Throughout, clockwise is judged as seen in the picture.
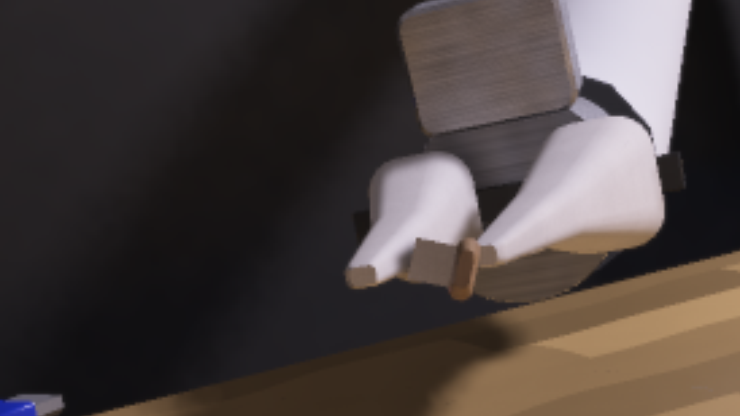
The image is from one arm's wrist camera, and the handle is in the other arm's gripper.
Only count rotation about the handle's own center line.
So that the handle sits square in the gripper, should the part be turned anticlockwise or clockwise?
Anticlockwise
